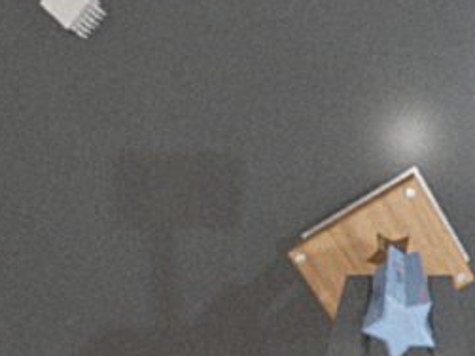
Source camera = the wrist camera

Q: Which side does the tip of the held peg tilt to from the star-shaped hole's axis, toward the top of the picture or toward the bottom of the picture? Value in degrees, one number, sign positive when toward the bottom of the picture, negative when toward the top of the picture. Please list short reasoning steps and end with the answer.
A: Tip at (399, 266)
50 mm back along its center line: (400, 300)
If it were straight, that would be at (396, 304)
The difference has a component of 4.3 px toward the top of the picture
At about 2.54 px/mm, that's 4.3 / 2.54 = 1.7 mm
Its tail end leans asin(1.7 / 50) = 2° that way, so its tip points toward the bottom of the picture
Final answer: 2

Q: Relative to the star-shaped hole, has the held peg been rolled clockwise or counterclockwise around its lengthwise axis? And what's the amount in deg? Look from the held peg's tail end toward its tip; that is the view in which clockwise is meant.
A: Clockwise, 8°

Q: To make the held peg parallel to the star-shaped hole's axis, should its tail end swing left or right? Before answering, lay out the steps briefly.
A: Tip at (399, 266)
50 mm back along its center line: (400, 300)
If it were straight, that would be at (396, 304)
The difference has a component of 4.6 px right
At about 2.7 px/mm, that's 4.6 / 2.7 = 1.7 mm
Its tail end leans asin(1.7 / 50) = 2° that way, so its tip points left
Final answer: Left
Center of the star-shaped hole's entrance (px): (391, 255)
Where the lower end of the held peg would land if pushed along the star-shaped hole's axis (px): (401, 251)
